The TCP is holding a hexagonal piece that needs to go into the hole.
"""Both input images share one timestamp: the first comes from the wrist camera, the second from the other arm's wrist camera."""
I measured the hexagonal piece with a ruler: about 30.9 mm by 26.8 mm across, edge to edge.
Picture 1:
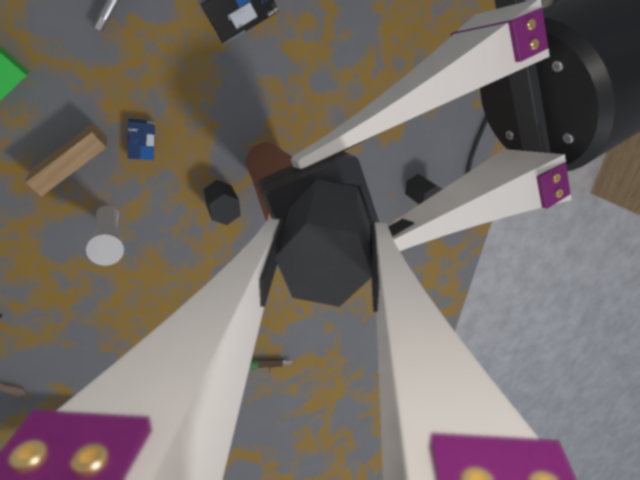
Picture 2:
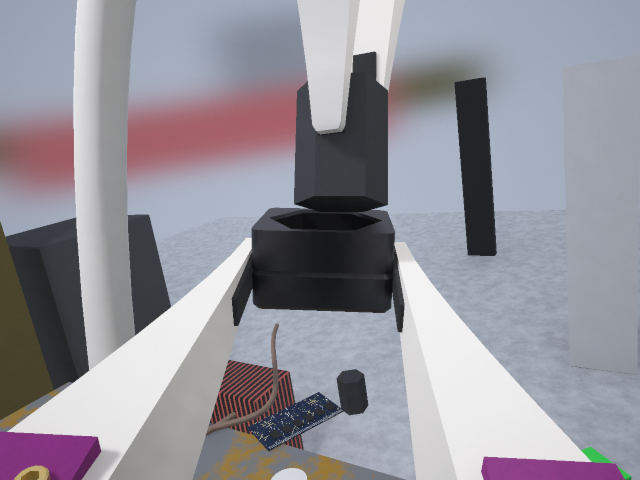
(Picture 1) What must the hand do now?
Swing the hexagonal piece's back end 19° to the right and 8° toward the top of the picture, pivoting on its leading end. Shift the hexagonal piece 2 mm to the right and 5 mm toward the bottom of the picture. Then push it straight in.
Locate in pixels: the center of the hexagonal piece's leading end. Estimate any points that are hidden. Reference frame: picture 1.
(330, 215)
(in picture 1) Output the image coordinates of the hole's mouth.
(330, 223)
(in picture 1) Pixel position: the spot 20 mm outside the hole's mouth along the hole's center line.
(346, 239)
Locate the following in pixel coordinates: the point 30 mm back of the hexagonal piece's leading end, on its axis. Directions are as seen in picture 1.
(325, 253)
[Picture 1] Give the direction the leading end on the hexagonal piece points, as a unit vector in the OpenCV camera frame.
[0.07, -0.45, 0.89]
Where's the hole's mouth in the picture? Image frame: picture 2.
(325, 219)
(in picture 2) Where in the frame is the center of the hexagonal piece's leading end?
(340, 204)
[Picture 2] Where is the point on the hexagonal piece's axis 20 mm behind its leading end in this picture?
(341, 145)
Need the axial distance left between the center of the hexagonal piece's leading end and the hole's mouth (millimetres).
5 mm
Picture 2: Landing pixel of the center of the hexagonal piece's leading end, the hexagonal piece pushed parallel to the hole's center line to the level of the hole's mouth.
(340, 219)
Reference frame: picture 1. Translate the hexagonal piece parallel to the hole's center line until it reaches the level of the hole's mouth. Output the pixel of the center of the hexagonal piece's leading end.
(326, 212)
